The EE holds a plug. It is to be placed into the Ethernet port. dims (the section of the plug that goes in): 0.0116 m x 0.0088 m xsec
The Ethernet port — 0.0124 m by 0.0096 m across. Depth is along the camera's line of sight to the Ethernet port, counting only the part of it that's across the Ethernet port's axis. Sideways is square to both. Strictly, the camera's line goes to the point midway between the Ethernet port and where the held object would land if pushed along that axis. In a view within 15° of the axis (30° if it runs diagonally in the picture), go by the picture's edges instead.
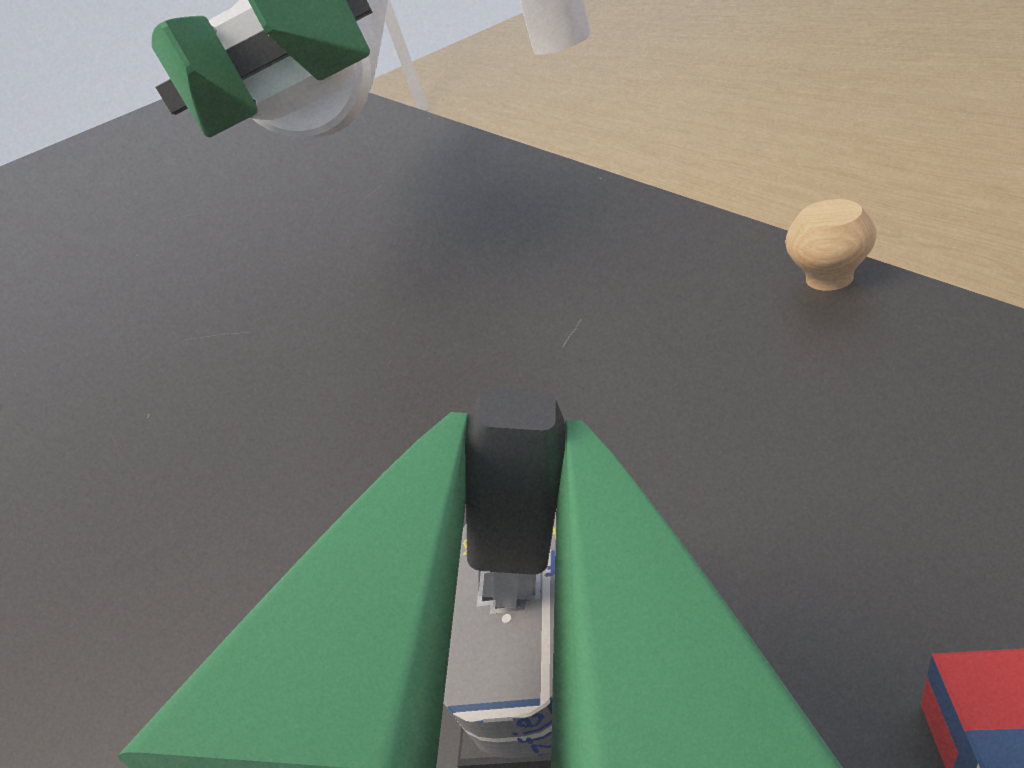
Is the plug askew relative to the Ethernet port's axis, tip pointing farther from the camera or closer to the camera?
farther
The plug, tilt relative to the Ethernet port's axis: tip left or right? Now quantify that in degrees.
15° left
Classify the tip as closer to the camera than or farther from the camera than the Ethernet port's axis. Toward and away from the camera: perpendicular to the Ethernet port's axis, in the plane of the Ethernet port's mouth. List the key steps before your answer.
Tip at (505, 584), Ethernet port at (509, 583)
Gap along the axis ≈ 2.1 mm
Pushed straight in, it lands at (508, 590)
Its miss has a component of 5.3 px closer to the camera
Scale that way ≈ 3.68 px/mm
Offset = 5.3 / 3.68 = 1.4 mm
Answer: closer
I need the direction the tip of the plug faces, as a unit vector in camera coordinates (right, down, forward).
[-0.04, 0.72, 0.69]
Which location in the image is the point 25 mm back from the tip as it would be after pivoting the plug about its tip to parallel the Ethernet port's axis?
(469, 513)
